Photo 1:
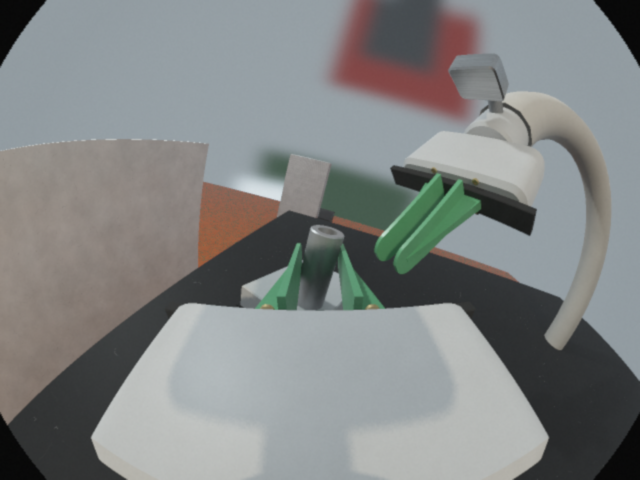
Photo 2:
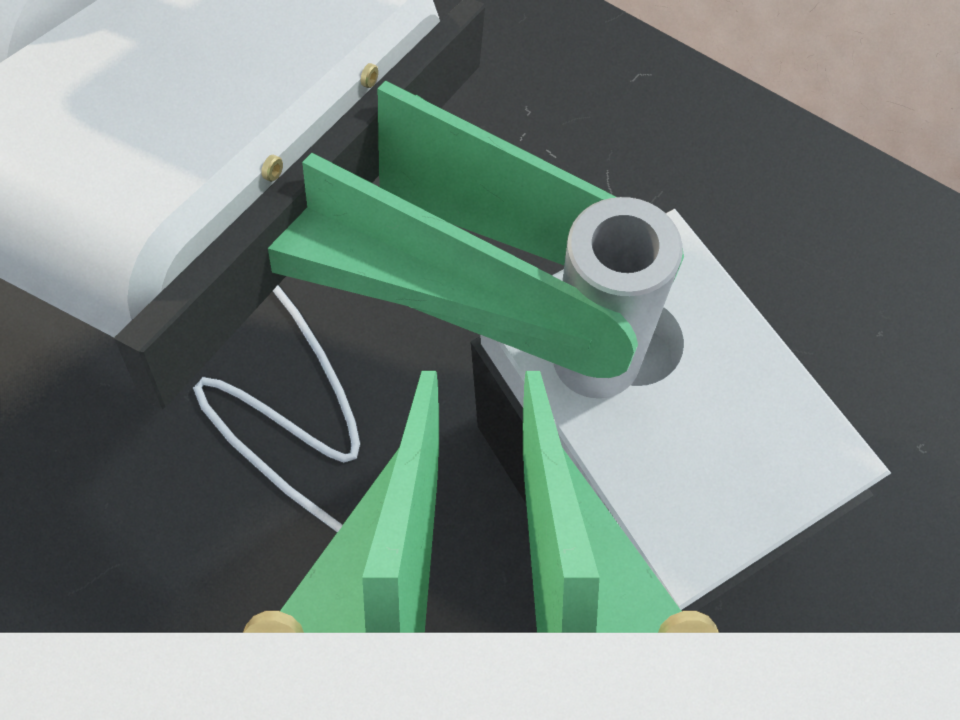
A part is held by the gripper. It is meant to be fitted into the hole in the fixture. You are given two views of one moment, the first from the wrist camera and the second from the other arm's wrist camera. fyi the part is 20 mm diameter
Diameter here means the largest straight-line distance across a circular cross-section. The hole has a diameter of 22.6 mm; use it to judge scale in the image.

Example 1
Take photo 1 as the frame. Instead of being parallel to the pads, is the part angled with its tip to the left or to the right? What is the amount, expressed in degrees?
14 degrees left

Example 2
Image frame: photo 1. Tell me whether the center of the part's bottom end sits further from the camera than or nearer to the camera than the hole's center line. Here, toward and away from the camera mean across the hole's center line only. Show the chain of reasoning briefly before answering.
Photo 1: tip at (308, 300), hole at (297, 293)
Photo 2: tip at (596, 357), hole at (634, 340)
Let g be the gap along the axis, d the offset away from photo 1's camera, and s the offset to the right in photo 1
s ≈ 8.4 mm
In photo 1 it looks -2.9 mm out along the axis: 0.83 g + 0.56 d - 0.02 s = -2.9
In photo 2 it looks -6.8 mm across the axis (right is positive): 0.98 d - 0.2 s = -6.8
Solving: g = 0.2 mm, d = -5.2 mm
=> Nearer
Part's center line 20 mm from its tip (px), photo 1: (315, 275)
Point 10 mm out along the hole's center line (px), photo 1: (300, 281)
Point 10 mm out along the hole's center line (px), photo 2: (640, 321)
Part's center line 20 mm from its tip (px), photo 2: (606, 318)
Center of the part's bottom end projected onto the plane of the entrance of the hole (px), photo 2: (596, 357)
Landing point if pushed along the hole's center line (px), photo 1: (308, 300)

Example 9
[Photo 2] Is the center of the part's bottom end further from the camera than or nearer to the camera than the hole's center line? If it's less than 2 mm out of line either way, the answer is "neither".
Nearer

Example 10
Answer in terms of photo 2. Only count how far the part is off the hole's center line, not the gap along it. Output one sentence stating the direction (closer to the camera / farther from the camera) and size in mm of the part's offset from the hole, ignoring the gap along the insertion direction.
The part is 6.8 mm closer to the camera.
